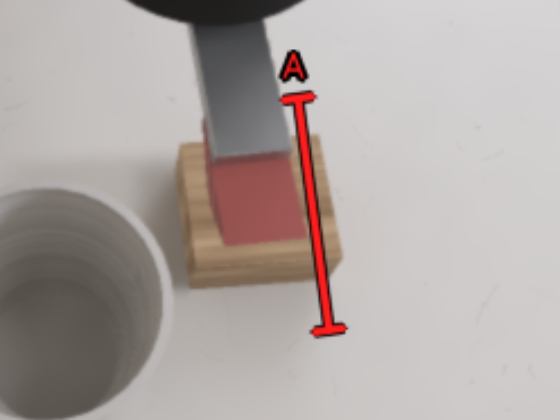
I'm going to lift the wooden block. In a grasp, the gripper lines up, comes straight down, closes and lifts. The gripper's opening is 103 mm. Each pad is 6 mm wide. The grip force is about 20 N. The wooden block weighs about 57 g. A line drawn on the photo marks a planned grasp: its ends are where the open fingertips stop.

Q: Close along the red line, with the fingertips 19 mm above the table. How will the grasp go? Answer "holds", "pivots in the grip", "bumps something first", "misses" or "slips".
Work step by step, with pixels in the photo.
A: Open fingertips: (297, 98) and (329, 330)
Way in: clear.
The fingers overlap it by 11 mm from their tips.
Width at the pads: 54 mm
Once gripped, the pads press on it head-on.
Weight: about 57 g
Center of mass: (254, 211), 24 mm horizontally from the middle of where it's gripped
The pads can hold that.
Answer: holds
